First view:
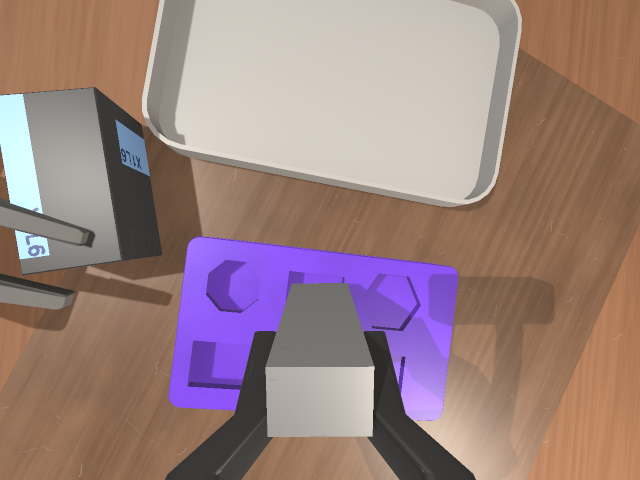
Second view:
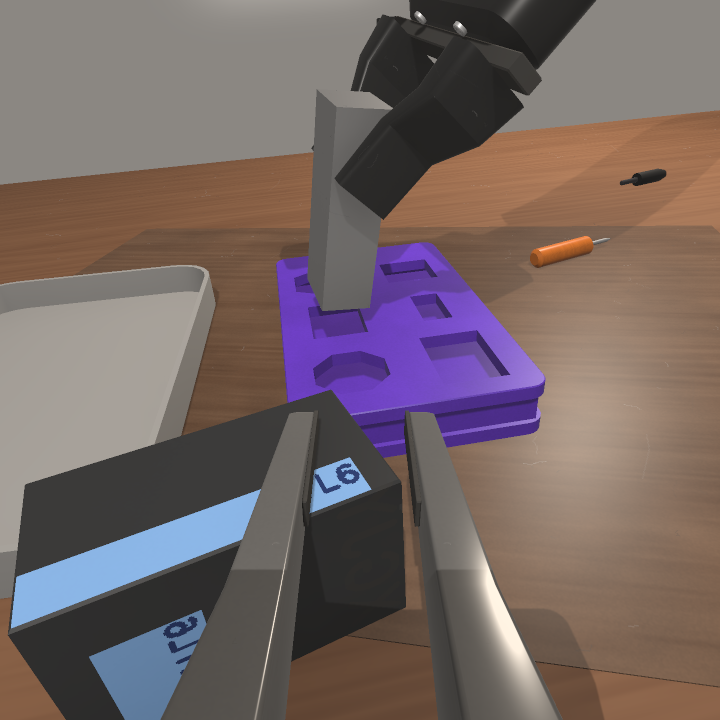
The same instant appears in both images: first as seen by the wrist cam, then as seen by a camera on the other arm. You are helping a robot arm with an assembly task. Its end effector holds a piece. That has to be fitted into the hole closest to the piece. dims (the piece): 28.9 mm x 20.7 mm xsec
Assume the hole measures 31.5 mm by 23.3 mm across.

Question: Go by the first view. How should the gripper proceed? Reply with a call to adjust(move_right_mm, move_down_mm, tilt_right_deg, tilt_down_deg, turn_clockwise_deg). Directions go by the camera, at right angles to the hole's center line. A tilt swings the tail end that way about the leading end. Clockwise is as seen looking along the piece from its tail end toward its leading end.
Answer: adjust(-1.4, -1.9, 7, -8, 8)

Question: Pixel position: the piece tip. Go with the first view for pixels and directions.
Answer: [319, 302]

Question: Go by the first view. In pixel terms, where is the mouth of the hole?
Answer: [314, 294]

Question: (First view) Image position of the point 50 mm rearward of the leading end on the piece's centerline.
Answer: [319, 350]

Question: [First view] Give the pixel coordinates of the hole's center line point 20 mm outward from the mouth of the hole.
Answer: [318, 302]

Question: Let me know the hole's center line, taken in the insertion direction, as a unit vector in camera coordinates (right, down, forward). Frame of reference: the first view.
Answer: [-0.12, -0.01, 0.99]

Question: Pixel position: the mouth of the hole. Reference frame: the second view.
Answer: [336, 318]

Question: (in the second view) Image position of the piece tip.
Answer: [337, 292]

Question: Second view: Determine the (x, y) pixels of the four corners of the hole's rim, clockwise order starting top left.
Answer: [307, 307], [356, 301], [368, 331], [313, 339]

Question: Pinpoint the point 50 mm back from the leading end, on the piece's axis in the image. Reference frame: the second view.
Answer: [347, 178]

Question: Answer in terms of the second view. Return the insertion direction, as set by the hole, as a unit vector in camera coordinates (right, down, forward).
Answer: [0.06, 0.85, 0.52]

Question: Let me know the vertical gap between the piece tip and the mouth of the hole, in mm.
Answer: 11.9 mm

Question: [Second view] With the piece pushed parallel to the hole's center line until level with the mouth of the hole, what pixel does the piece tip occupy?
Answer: [339, 316]

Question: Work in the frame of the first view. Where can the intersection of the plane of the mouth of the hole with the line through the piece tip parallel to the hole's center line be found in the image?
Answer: [317, 297]
